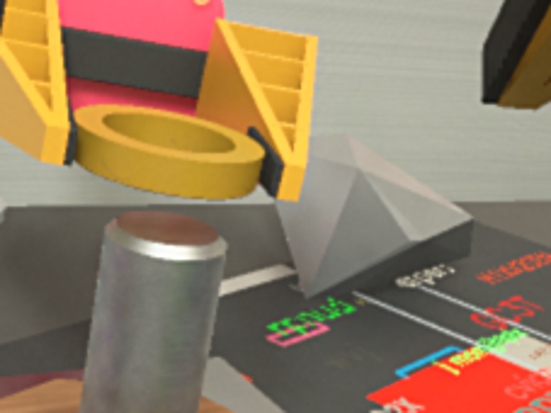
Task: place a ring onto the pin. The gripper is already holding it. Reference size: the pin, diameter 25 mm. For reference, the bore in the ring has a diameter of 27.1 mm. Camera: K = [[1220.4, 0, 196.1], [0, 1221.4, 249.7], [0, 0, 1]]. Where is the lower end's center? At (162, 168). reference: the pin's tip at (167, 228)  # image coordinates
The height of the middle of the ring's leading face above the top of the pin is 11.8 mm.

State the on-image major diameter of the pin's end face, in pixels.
104 px
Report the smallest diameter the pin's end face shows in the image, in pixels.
32 px
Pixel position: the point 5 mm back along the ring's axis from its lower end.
(166, 143)
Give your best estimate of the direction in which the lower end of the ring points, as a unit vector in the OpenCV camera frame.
[-0.20, 0.93, 0.31]
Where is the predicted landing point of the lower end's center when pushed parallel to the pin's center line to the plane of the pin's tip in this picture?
(153, 223)
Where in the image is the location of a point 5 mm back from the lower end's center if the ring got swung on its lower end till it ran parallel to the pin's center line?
(165, 143)
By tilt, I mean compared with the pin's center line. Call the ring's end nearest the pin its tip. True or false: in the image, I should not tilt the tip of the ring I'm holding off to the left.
True
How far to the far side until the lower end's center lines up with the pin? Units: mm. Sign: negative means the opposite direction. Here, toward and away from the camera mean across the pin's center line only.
-1.3
